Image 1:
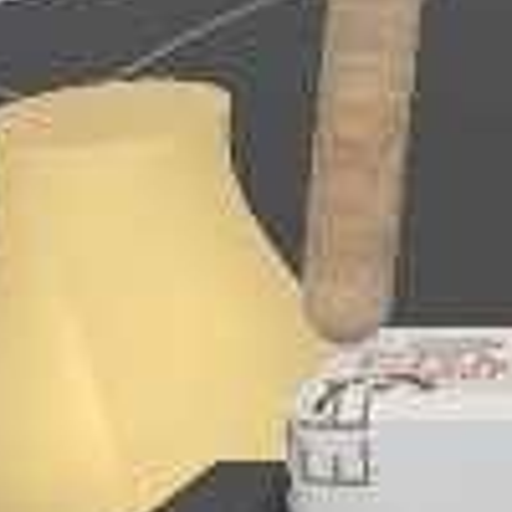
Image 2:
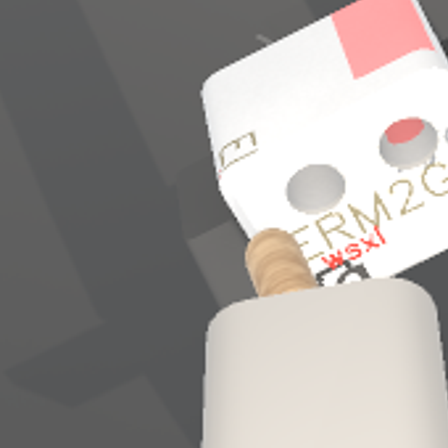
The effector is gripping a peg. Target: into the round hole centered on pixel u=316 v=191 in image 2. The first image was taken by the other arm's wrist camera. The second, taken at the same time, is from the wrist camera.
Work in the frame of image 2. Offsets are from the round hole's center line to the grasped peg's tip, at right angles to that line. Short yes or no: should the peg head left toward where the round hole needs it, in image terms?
No

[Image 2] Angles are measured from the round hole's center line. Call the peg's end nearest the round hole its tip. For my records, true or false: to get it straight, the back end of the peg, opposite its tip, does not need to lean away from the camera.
False

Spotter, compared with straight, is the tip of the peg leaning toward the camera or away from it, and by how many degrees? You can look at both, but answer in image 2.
Away from the camera, 4°

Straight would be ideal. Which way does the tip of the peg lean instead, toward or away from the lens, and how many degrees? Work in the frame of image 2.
Away from the lens, 4°

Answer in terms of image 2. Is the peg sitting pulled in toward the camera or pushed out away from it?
Pushed out away from the camera, 5.1 mm.

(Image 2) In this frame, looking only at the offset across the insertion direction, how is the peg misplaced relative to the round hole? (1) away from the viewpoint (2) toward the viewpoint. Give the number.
1

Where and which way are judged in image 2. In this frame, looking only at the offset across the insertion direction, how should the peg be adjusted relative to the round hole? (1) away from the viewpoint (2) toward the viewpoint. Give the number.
2

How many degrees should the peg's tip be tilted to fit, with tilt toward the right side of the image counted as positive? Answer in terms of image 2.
6°

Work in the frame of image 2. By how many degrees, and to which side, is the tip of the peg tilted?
6° to the left
